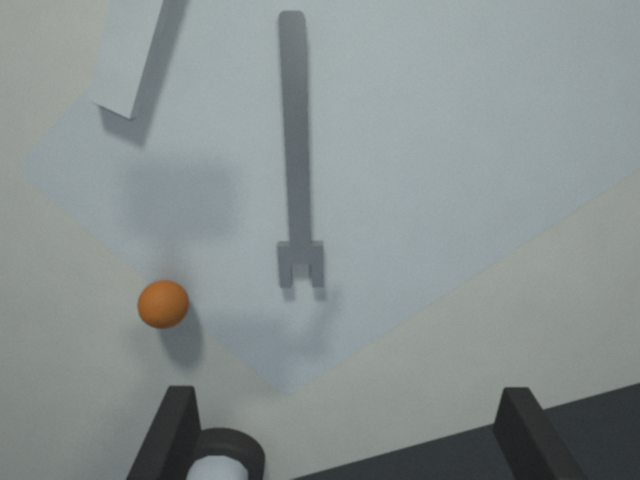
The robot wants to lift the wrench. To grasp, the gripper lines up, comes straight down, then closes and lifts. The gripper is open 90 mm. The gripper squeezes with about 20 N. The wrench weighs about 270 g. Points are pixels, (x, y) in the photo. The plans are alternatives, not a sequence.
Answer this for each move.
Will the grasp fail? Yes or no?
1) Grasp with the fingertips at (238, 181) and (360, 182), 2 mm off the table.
No
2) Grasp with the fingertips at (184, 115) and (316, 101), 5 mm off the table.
No
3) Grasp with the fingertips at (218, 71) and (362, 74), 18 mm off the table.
Yes
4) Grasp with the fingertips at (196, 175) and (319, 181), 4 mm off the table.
No
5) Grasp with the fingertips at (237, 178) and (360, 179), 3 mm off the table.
No
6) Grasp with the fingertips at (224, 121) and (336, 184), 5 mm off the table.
No
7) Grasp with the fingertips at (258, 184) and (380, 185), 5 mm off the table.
No
